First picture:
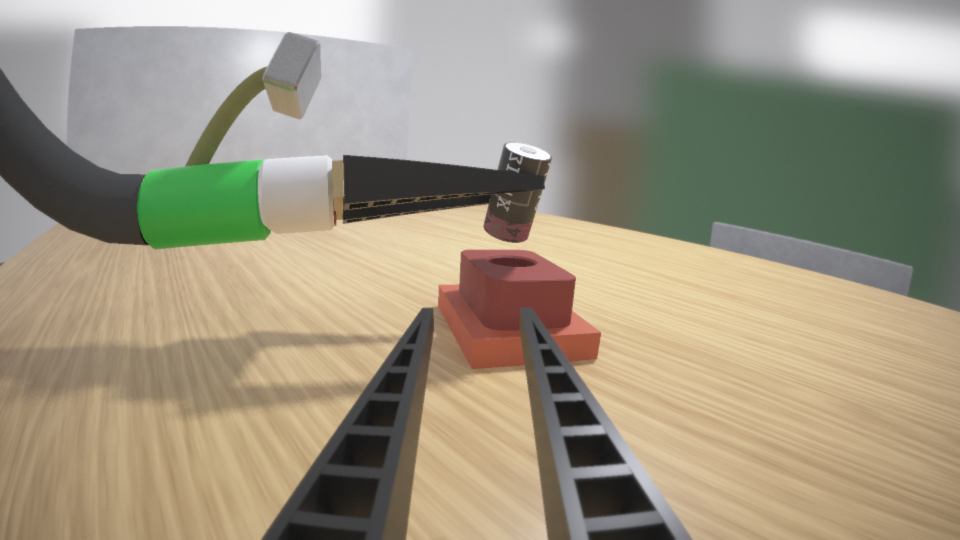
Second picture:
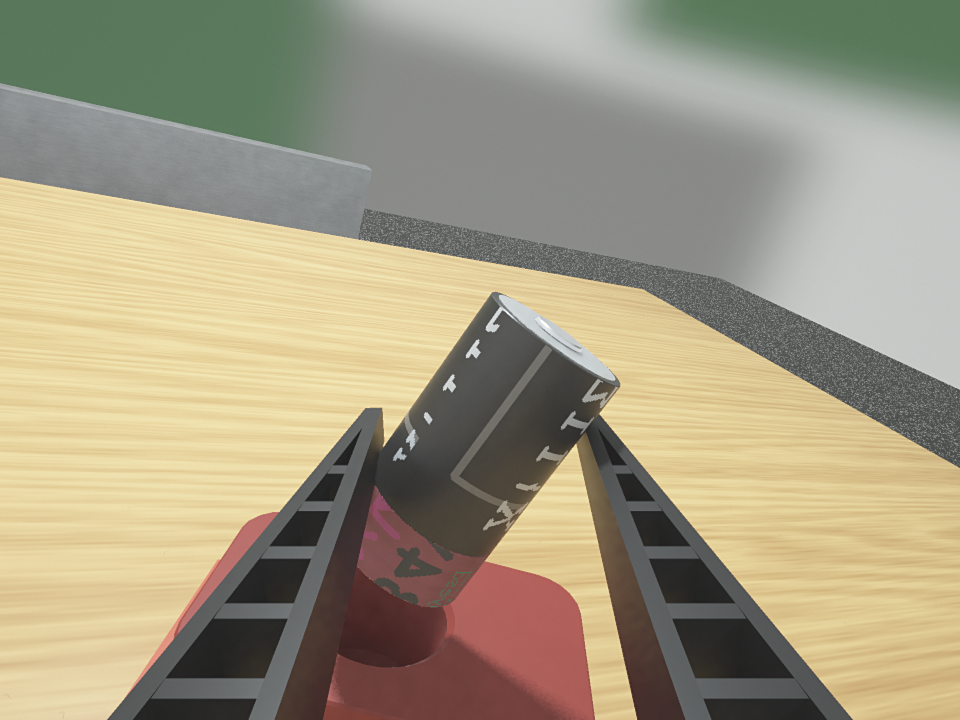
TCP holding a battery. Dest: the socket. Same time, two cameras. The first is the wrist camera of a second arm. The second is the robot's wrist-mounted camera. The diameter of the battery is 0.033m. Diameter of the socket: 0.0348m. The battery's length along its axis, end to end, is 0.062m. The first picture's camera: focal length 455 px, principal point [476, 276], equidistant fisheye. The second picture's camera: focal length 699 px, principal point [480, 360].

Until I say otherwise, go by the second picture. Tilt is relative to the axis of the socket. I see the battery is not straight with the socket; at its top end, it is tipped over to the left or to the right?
It is tipped to the right.
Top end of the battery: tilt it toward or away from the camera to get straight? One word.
toward
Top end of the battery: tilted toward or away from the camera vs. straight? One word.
away
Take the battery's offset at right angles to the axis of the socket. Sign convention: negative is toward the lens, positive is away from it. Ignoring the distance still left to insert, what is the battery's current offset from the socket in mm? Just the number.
-6.4
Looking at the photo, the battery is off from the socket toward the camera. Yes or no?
Yes
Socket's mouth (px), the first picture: [511, 260]
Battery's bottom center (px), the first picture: [505, 231]
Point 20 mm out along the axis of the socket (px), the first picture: [513, 233]
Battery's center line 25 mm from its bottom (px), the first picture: [514, 199]
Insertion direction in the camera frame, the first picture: [-0.06, 0.97, 0.25]
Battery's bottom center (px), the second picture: [398, 552]
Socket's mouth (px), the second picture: [380, 607]
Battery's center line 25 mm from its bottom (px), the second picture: [460, 468]
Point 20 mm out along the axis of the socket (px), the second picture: [398, 540]
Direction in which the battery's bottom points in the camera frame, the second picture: [-0.57, 0.79, 0.22]
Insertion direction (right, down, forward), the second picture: [-0.26, 0.91, 0.33]
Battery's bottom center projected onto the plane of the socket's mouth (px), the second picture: [378, 626]
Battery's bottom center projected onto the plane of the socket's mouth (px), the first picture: [503, 261]
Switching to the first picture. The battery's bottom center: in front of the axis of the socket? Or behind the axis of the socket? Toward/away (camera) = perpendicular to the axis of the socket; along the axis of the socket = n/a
In front
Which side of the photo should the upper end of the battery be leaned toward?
The left.
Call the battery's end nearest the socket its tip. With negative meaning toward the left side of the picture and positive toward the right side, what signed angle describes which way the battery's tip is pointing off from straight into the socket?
-11°
